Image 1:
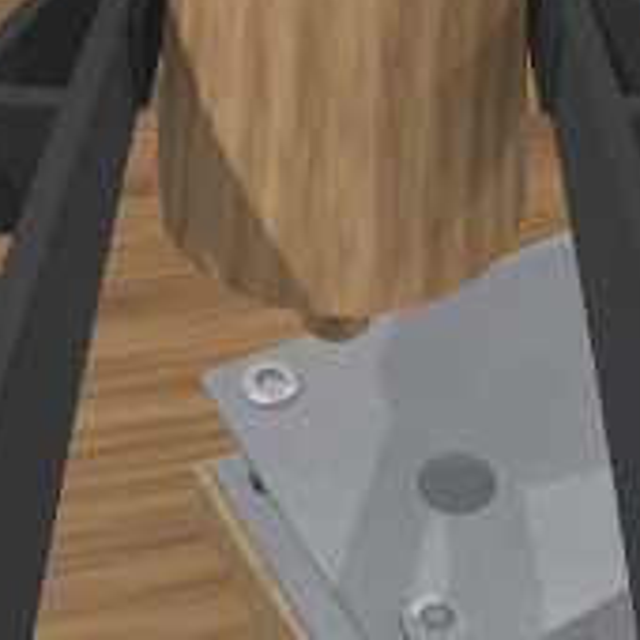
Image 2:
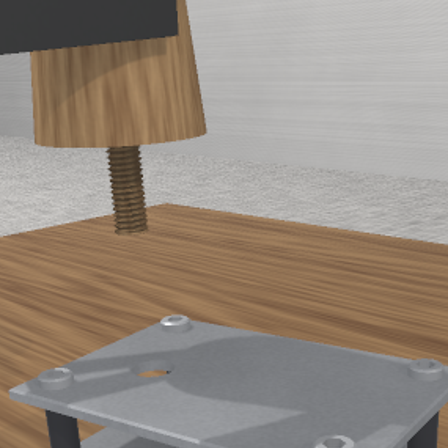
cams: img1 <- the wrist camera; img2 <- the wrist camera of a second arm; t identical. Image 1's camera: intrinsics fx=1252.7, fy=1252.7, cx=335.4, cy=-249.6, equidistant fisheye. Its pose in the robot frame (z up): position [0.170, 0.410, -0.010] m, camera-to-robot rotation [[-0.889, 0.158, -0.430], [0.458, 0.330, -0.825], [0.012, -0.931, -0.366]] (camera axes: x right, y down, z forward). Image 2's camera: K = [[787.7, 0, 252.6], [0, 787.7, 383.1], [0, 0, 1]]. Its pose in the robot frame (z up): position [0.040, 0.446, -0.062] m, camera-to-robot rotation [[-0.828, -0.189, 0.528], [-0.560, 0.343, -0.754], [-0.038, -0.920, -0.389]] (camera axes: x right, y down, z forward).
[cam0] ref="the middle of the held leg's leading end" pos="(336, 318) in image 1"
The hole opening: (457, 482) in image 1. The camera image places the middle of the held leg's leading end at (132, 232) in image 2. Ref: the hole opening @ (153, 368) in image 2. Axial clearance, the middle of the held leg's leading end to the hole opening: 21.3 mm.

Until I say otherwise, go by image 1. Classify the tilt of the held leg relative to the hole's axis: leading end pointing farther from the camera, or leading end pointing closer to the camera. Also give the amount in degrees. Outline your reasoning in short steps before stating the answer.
If it were straight, the held leg would be seen about 43° from end-on
It's seen about 42° from end-on
Its upper end leans 43 - 42 = 1° closer to the camera, so its leading end points farther from the camera
=> Farther, 1°
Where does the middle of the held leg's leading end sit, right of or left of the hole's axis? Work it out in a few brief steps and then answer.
Leading end at (336, 318), hole at (457, 482)
Gap along the axis ≈ 21.3 mm
Pushed straight in, it lands at (333, 462)
Its miss has a component of 124.6 px left
Scale that way ≈ 10.6 px/mm
Offset = 124.6 / 10.6 = 11.8 mm
=> Left
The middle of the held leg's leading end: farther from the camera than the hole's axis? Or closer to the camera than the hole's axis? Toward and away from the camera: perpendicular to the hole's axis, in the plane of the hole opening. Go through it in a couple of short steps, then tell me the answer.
Image 1: leading end at (336, 318), hole at (457, 482)
Image 2: leading end at (132, 232), hole at (153, 368)
Let g be the gap along the axis, d the offset away from image 1's camera, and s the offset to the right in image 1
s ≈ -11.7 mm
In image 1 it looks 12.8 mm out along the axis: 0.58 g + 0.81 d + 0.07 s = 12.8
In image 2 it looks 24.1 mm out along the axis: 0.93 g + 0.09 d - 0.35 s = 24.1
Solving: g = 21.4 mm, d = 1.5 mm
=> Farther
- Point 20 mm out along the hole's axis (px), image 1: (474, 349)
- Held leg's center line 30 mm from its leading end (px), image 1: (345, 33)
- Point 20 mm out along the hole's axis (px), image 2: (142, 254)
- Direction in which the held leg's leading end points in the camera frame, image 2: [0.04, 0.91, 0.40]
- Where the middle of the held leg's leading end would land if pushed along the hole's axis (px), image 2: (143, 346)
